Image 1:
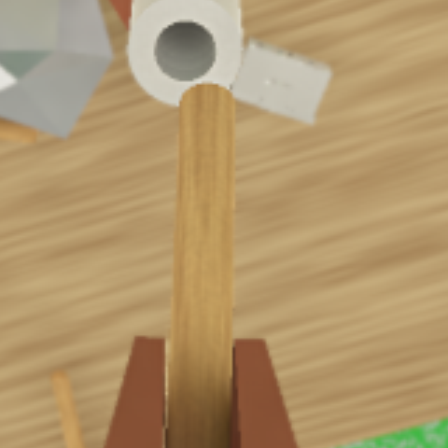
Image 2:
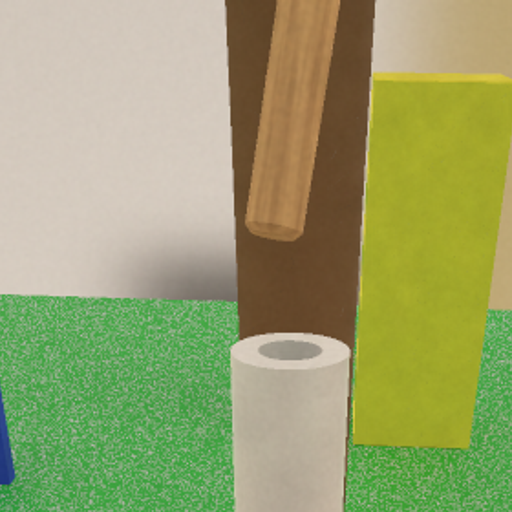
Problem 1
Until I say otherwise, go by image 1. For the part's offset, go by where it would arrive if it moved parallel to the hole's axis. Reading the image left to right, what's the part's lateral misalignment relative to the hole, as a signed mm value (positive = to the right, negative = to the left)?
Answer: +2.3 mm
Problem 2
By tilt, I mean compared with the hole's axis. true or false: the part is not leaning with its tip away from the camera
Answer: true
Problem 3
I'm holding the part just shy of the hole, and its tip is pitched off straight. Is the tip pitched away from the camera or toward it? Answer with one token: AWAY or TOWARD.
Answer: TOWARD
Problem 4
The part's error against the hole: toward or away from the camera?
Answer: Away
